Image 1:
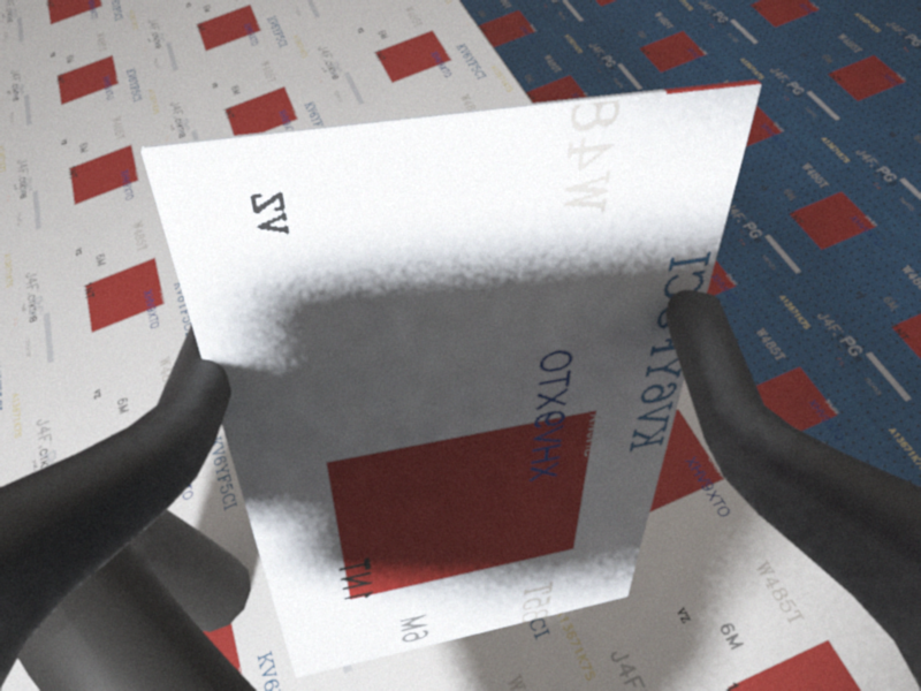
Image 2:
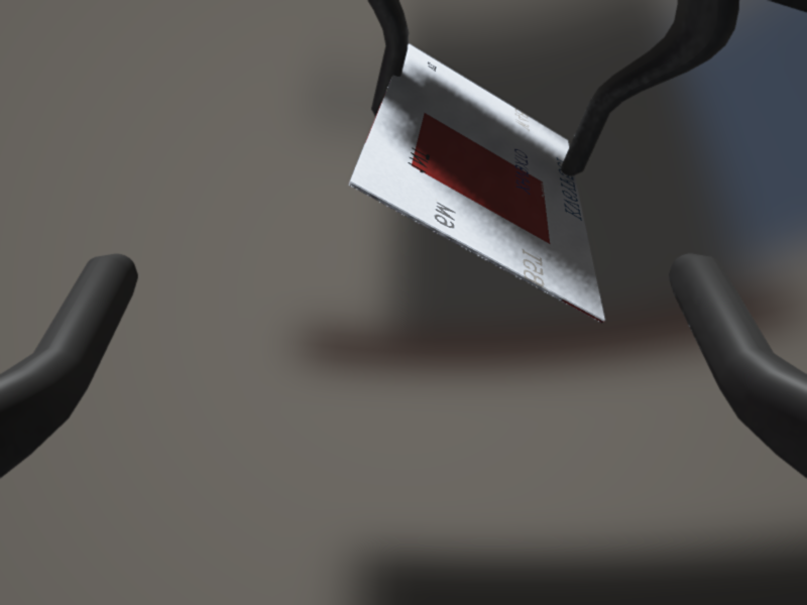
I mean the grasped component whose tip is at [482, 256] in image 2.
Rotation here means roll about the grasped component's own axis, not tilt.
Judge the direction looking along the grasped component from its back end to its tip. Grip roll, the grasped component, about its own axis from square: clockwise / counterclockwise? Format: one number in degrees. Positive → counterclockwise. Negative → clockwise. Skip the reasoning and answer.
15
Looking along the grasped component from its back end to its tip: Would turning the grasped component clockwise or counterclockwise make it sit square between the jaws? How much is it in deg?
15 degrees clockwise
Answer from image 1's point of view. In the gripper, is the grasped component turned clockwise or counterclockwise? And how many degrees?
15 degrees counterclockwise
